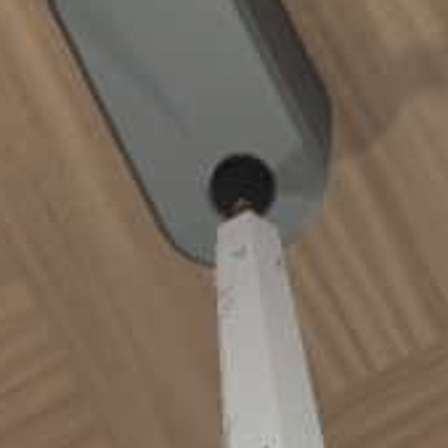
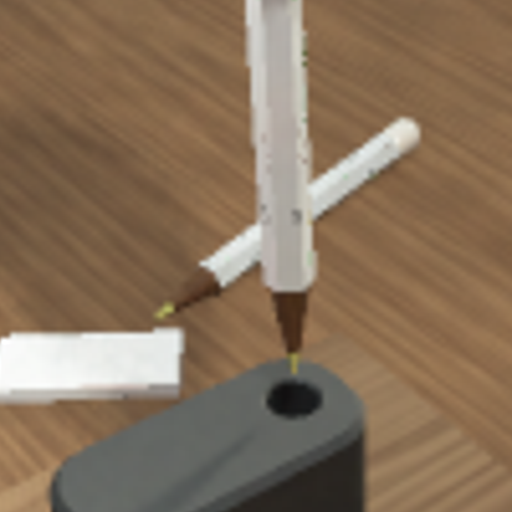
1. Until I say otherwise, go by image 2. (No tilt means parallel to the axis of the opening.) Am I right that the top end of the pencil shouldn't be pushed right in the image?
No
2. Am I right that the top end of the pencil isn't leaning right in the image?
Yes
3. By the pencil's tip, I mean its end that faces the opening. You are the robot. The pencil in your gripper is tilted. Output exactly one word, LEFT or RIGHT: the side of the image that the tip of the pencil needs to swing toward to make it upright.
LEFT
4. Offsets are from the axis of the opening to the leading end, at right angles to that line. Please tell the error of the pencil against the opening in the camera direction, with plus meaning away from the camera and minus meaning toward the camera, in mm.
+1 mm
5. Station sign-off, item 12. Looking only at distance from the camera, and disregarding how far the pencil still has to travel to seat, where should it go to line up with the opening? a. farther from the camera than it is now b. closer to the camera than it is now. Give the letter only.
b
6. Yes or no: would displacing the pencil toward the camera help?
Yes
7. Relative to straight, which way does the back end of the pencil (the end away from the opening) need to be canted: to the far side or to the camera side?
Camera side
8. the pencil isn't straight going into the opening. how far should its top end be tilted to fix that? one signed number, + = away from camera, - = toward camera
-8°
